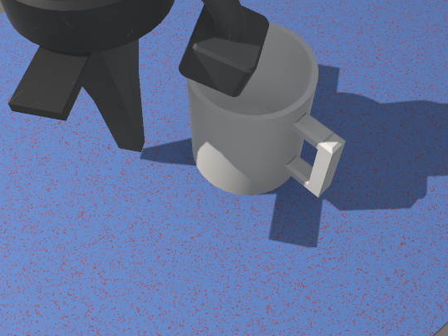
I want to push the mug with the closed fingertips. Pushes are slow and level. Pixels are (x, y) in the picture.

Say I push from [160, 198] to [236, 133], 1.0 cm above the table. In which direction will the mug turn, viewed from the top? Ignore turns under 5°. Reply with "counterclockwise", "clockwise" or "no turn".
clockwise
